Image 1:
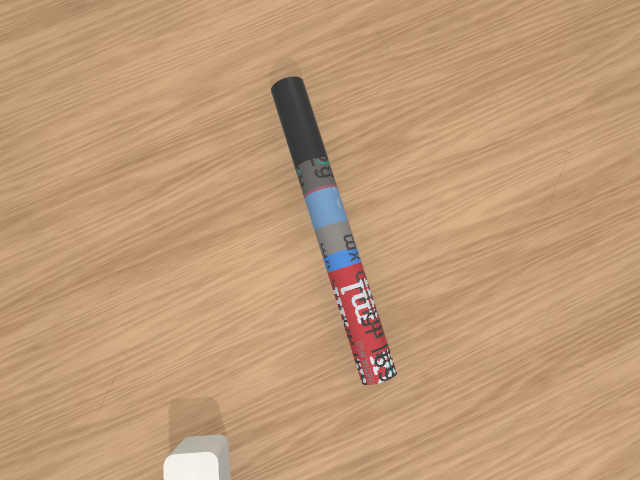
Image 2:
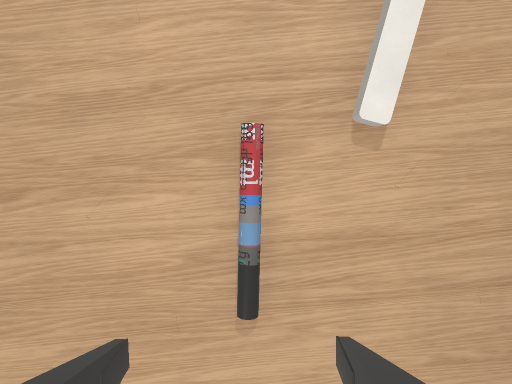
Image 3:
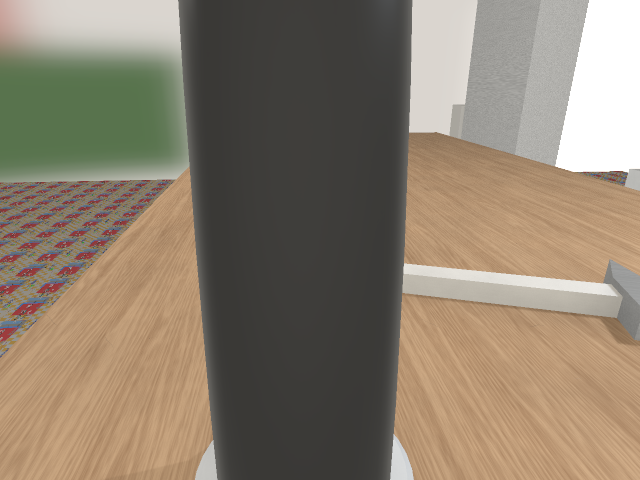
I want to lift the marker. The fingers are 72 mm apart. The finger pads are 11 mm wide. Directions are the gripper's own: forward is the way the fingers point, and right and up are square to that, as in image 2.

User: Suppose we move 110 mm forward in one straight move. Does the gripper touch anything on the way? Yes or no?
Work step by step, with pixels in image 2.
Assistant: Path of the gripper's tip: [232, 351] to [244, 262]
Height above the table: 147 mm to 37 mm
Nothing is in the way.
Answer: No

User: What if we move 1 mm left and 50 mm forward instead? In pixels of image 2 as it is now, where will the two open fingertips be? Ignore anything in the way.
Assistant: [162, 297] and [310, 295]

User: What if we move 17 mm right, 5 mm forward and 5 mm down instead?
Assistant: [182, 357] and [380, 355]

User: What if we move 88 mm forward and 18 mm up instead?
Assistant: [180, 244] and [303, 242]

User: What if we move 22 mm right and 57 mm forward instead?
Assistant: [211, 292] and [354, 290]
